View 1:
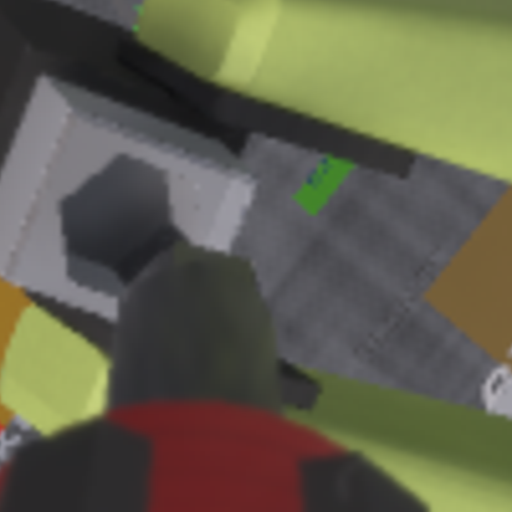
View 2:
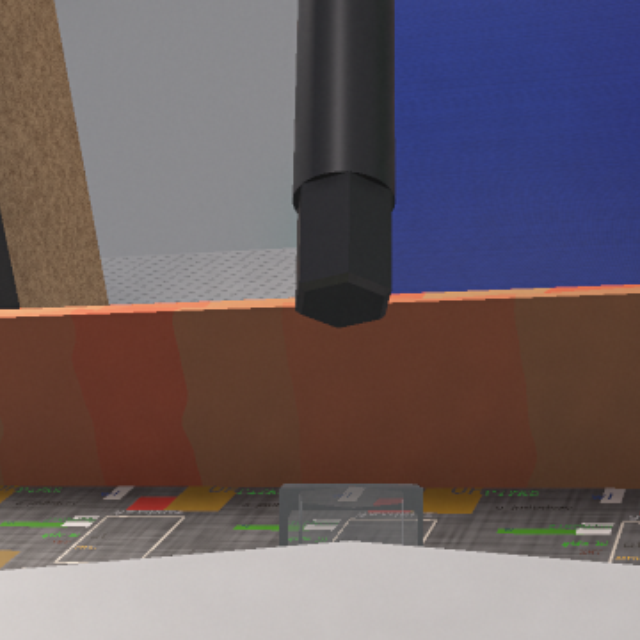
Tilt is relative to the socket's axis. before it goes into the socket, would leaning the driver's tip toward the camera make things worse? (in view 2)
yes

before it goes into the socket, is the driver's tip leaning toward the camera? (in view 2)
yes

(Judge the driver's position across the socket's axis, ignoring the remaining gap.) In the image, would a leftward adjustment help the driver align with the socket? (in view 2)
No

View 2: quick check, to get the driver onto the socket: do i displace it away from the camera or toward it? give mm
away from the camera, 1.2 mm

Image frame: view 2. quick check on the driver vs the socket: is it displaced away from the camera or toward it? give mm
toward the camera, 1.2 mm
